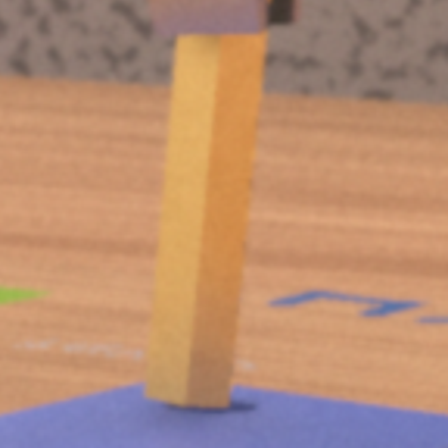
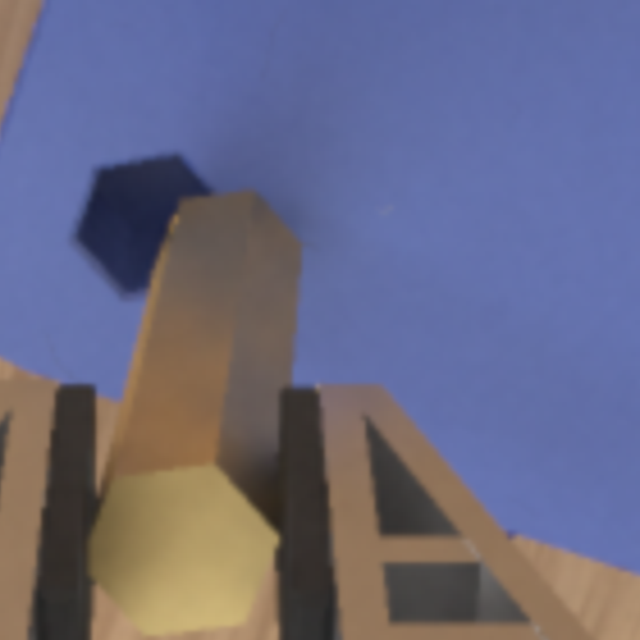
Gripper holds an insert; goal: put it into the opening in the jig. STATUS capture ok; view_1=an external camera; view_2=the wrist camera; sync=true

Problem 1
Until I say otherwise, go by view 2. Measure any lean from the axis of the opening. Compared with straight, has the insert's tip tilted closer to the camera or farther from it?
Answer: Farther from the camera.
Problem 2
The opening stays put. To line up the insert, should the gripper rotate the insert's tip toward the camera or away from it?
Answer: Rotate the tip 4.5° toward the camera.
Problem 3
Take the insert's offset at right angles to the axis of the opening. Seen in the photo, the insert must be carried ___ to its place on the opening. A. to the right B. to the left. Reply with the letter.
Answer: B
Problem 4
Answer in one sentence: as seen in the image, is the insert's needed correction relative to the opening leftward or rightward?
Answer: Its needed correction is leftward.
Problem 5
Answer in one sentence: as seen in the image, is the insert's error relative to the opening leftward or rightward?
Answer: Its error is rightward.
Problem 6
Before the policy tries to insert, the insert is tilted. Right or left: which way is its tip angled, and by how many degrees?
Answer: Right, 2.2 degrees
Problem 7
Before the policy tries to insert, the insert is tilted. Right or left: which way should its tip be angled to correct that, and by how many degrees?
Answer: Left, 2.2 degrees
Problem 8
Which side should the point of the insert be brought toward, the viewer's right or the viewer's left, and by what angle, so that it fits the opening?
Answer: The viewer's left, 2.2°
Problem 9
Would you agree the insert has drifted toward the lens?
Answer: No
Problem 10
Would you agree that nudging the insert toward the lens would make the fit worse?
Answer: No
